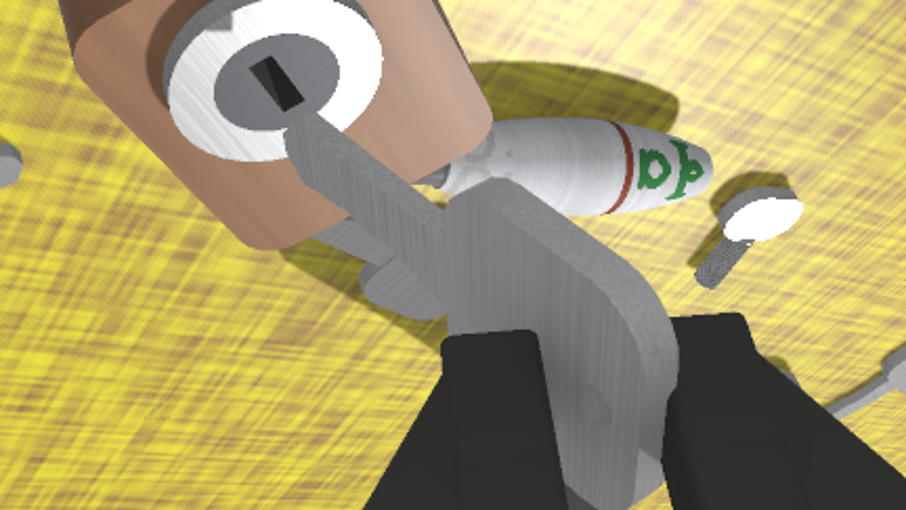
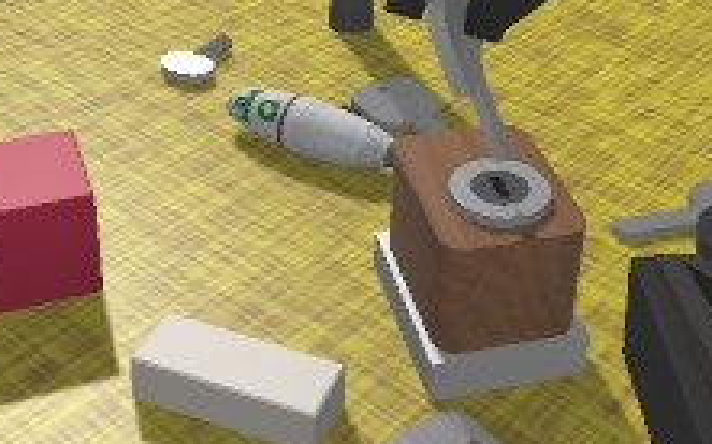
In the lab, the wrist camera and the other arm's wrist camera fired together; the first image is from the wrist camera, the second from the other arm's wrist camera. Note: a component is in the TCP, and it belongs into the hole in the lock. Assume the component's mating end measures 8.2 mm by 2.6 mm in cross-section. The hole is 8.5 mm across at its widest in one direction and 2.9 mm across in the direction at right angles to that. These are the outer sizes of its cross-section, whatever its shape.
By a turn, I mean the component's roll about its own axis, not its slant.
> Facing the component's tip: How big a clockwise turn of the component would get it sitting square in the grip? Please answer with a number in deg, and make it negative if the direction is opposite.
0
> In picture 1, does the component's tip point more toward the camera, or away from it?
away
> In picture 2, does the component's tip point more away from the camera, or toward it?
away
